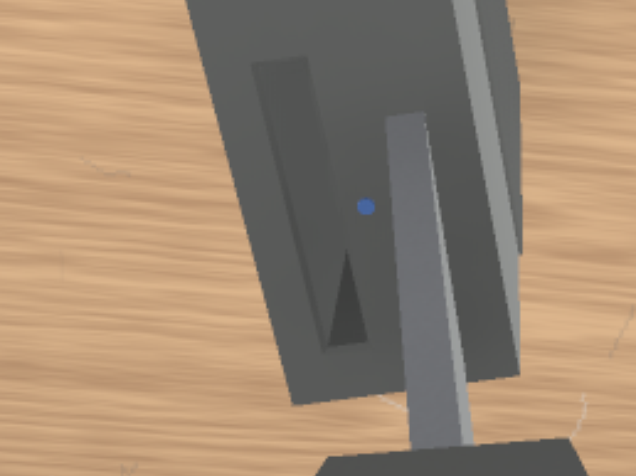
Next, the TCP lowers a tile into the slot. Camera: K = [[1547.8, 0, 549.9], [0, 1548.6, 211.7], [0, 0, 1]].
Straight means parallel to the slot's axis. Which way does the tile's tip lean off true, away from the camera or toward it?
Toward
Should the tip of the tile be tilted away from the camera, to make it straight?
Yes
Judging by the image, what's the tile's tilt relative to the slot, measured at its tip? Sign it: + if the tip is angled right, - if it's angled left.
-7°
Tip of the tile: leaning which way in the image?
Left
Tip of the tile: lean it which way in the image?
Right
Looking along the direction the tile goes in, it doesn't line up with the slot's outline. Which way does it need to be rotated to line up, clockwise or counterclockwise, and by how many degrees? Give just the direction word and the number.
counterclockwise 2
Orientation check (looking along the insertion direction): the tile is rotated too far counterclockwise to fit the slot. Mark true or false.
False
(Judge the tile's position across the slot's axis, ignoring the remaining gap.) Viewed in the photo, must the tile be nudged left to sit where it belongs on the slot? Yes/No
Yes
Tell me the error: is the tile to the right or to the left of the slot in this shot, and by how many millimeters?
To the right, 13.2 millimeters
